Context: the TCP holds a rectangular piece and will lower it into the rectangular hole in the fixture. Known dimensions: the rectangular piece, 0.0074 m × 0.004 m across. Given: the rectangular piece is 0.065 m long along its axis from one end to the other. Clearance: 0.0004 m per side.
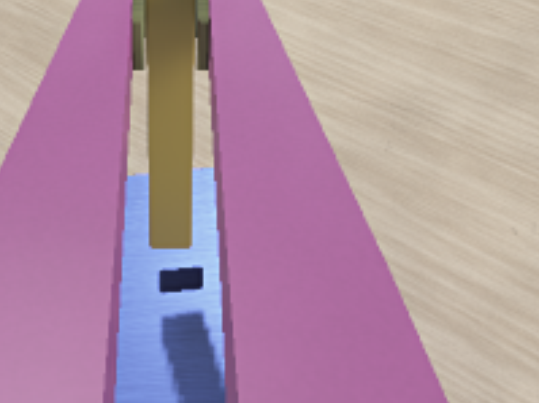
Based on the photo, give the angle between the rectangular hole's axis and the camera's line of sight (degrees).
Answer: 34

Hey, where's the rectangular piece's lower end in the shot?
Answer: x=170, y=239

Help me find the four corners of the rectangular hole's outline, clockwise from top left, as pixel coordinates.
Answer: x=158, y=270, x=202, y=266, x=203, y=289, x=158, y=293

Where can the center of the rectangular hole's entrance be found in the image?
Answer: x=180, y=279

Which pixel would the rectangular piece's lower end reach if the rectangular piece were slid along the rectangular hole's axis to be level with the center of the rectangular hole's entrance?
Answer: x=179, y=279

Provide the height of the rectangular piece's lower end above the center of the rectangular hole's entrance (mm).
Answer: 12

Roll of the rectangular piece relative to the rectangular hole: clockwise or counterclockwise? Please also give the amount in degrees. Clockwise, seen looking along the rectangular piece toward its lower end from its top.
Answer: 0°

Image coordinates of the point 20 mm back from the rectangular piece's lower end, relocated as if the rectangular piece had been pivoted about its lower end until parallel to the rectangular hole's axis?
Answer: x=153, y=165

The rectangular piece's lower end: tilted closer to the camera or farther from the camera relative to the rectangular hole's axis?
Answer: closer

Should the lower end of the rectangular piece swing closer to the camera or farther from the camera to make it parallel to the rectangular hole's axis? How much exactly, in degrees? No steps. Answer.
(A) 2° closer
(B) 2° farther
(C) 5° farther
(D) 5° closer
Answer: C

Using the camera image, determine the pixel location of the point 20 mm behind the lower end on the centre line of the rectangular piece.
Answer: x=170, y=153
